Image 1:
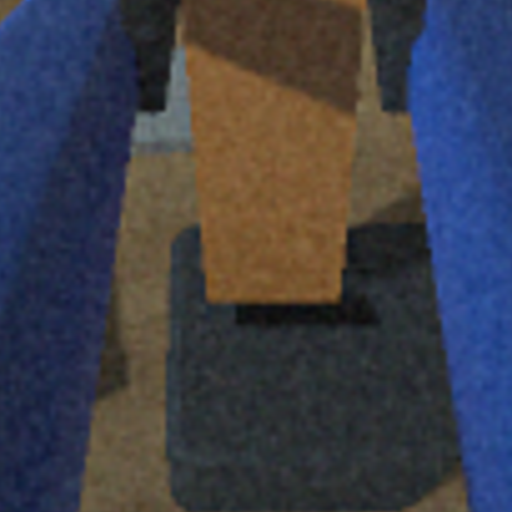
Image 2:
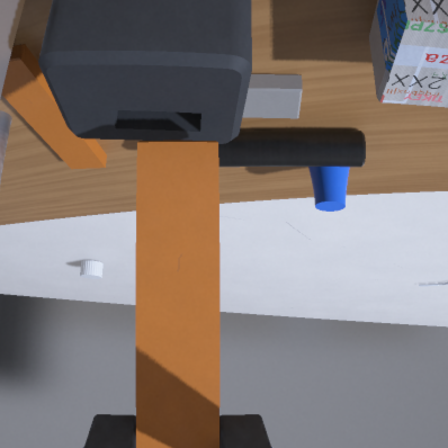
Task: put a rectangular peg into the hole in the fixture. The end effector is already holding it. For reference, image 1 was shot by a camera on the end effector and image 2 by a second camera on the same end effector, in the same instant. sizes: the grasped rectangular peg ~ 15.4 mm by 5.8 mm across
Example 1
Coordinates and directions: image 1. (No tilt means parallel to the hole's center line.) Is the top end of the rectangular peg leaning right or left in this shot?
Left.
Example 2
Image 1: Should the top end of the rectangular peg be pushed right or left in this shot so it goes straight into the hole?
Right.
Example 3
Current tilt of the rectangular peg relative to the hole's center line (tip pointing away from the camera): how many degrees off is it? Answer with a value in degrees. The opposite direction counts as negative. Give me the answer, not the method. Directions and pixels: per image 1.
-6
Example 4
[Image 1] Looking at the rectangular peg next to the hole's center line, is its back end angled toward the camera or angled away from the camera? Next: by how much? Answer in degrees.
6° away
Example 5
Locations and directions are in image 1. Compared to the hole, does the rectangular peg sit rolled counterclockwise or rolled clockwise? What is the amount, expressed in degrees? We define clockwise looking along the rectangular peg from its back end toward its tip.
1° clockwise
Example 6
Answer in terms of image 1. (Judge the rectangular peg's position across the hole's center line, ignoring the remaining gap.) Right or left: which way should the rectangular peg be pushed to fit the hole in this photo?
It should be pushed to the right.
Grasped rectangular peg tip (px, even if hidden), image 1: (273, 282)
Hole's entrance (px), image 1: (307, 297)
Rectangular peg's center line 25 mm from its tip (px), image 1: (273, 172)
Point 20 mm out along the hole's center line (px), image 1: (323, 237)
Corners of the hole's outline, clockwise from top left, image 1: (235, 268), (377, 268), (380, 325), (235, 326)
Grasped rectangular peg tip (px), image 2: (177, 144)
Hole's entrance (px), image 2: (156, 120)
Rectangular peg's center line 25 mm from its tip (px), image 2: (177, 271)
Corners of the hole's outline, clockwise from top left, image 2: (110, 110), (201, 113), (200, 131), (115, 128)
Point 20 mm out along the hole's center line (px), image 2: (148, 215)
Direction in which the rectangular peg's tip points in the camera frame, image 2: [0.00, -1.00, 0.06]
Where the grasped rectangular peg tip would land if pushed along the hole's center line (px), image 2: (179, 122)
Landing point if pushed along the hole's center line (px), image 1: (271, 295)
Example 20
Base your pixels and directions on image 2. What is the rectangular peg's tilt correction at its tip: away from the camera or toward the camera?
The tip needs 7° away from the camera.
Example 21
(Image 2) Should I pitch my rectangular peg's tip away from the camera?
Yes.
